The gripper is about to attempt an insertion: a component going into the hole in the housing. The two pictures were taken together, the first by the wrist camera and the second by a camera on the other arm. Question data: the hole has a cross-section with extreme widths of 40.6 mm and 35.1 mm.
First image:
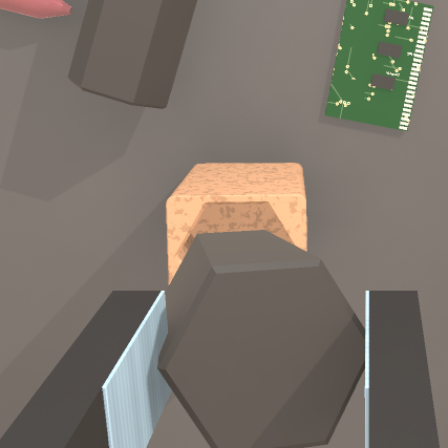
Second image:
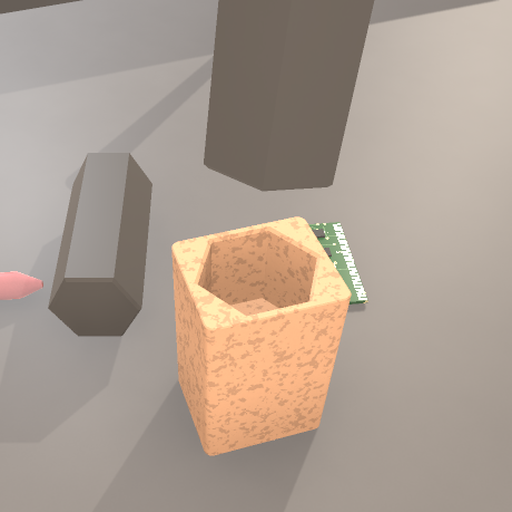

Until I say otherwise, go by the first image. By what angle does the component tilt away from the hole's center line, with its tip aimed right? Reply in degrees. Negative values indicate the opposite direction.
-6.1
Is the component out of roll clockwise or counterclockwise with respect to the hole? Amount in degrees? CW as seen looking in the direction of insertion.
counterclockwise, 1.0 degrees
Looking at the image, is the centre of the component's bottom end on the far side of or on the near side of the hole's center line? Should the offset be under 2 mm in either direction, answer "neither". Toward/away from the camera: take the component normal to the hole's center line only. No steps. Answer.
neither
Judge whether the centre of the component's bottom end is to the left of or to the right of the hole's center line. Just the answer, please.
right
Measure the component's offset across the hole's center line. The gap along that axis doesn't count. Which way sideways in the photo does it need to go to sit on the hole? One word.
left
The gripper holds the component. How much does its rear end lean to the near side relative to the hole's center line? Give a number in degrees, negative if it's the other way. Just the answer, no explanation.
+12.1
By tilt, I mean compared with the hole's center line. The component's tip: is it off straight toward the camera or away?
Away, by 12.1°.
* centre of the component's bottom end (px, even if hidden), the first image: [233, 289]
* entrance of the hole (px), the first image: [237, 254]
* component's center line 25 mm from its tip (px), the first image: [240, 302]
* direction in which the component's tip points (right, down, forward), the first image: [-0.26, 0.02, 0.97]
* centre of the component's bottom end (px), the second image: [271, 164]
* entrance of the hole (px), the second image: [258, 268]
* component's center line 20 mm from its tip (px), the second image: [283, 87]
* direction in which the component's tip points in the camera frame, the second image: [-0.08, 0.75, 0.66]
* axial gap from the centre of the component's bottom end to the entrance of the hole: 37 mm
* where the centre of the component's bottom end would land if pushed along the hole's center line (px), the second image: [261, 267]
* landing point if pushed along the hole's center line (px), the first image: [241, 254]
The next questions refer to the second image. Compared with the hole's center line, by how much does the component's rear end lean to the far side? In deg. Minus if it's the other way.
+12.9
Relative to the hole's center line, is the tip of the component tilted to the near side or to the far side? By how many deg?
near side, 12.9 degrees
